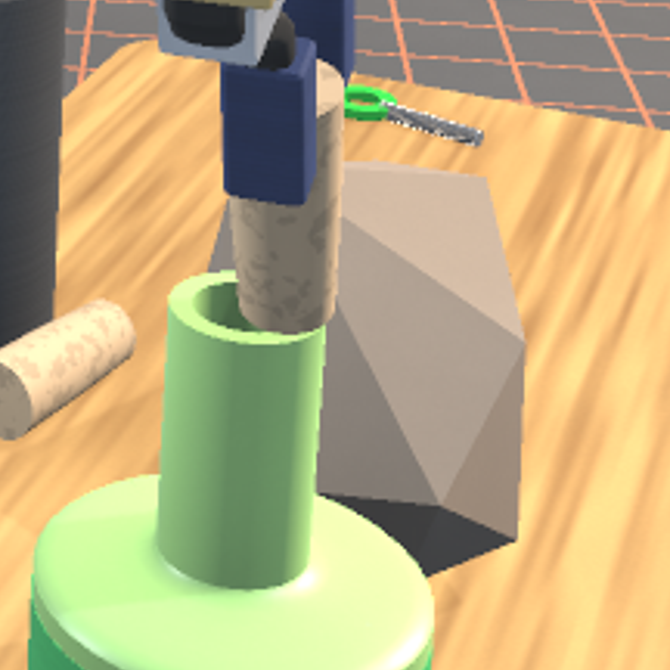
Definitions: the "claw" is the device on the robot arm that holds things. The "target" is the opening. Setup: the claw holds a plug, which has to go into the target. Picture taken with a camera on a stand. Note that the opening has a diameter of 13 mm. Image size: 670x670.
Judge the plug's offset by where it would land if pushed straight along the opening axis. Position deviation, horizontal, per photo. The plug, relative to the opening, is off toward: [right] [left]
Right
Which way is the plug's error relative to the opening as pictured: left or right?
Right
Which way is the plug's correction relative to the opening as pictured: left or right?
Left
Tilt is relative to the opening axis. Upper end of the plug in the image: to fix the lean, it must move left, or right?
right
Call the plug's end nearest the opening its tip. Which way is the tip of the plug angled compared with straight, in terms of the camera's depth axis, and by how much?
Away from the camera, 14°
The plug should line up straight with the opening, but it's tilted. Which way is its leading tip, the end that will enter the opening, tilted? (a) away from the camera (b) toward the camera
a
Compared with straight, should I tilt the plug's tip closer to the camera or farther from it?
Closer to the camera.
